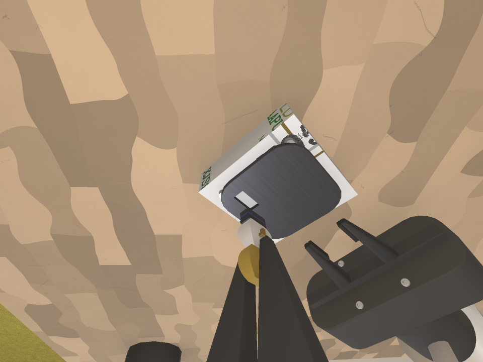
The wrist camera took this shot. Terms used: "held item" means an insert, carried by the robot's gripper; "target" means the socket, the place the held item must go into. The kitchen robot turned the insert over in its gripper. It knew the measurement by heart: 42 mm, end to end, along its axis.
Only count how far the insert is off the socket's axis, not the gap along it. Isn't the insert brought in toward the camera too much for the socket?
No
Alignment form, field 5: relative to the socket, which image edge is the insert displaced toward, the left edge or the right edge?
Right edge
